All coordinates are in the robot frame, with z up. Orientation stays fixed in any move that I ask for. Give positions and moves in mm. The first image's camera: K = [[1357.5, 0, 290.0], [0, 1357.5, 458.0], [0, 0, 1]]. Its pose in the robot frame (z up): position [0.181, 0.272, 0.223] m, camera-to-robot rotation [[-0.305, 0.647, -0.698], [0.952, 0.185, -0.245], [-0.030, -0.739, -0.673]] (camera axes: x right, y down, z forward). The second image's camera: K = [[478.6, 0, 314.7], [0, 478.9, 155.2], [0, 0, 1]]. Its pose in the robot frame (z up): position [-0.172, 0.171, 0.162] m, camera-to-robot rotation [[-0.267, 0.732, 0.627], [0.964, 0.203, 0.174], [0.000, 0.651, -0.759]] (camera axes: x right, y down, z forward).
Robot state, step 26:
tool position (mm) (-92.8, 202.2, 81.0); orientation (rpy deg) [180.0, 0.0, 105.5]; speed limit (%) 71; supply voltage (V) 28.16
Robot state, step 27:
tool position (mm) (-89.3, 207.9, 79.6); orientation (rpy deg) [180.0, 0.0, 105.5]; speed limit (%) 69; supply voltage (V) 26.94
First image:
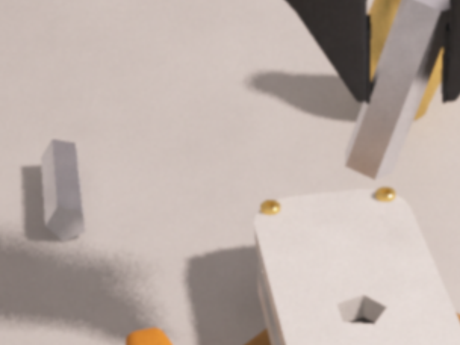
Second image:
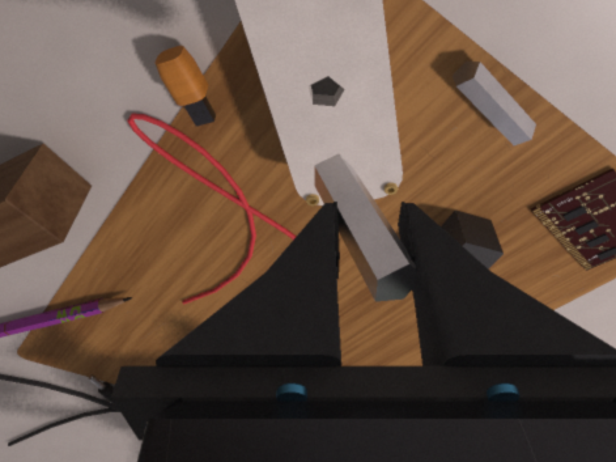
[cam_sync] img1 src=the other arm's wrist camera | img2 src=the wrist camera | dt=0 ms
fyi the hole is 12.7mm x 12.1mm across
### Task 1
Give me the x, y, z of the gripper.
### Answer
(-89.3, 207.9, 79.6)
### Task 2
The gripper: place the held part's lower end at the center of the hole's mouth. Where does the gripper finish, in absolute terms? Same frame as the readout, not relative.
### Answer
(-88.8, 207.0, 38.9)
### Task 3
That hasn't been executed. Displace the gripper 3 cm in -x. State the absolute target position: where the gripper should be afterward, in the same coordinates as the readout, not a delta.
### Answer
(-119.3, 207.9, 79.6)
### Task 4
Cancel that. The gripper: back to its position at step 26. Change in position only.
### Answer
(-3.5, -5.7, 1.4)
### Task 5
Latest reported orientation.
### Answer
[180.0, 0.0, 105.5]
